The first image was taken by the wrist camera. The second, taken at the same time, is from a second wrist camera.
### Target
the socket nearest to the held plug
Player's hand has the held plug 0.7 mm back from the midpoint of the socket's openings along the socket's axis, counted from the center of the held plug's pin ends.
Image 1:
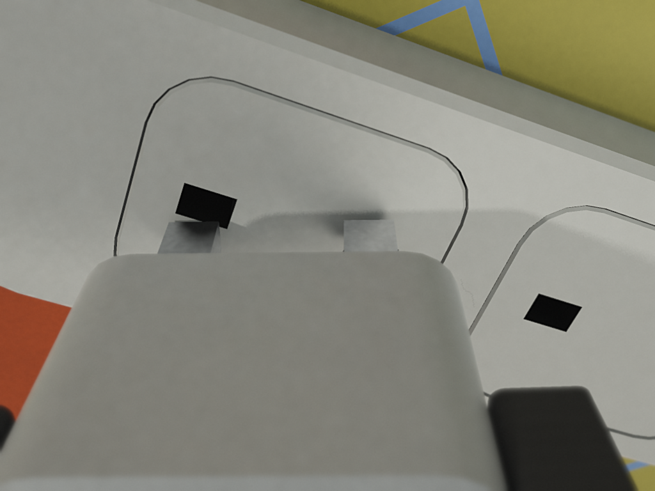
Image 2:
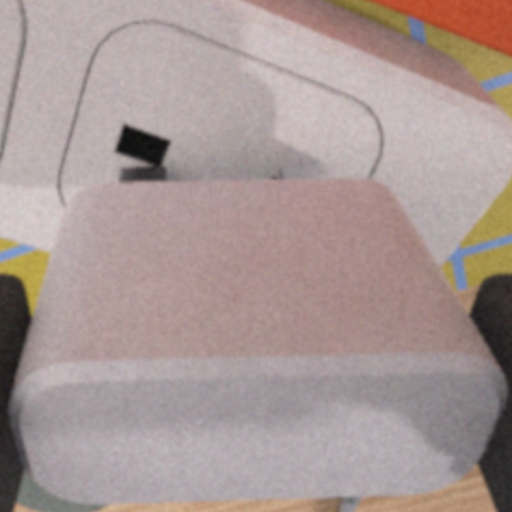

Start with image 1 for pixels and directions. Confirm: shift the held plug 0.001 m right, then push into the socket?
Not yet. Swing the held plug's rear end 3° closer to the camera, pivoting on its tip. Roll it 21° clockwise, as seen from its rear end. Then make that move, and guide it straight in.

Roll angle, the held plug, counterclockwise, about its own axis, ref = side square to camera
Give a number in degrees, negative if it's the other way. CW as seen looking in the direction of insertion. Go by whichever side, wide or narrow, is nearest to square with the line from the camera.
+9
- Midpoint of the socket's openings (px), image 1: (289, 231)
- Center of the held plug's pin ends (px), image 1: (282, 232)
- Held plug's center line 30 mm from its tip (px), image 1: (262, 399)
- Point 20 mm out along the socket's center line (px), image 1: (285, 322)
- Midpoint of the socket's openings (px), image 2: (216, 172)
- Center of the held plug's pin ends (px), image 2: (222, 176)
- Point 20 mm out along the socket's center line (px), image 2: (219, 256)
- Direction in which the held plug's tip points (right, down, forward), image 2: [-0.04, -0.60, 0.80]
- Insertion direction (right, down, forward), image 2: [0.00, -0.64, 0.77]
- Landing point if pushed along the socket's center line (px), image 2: (222, 174)
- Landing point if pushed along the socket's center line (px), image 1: (282, 229)
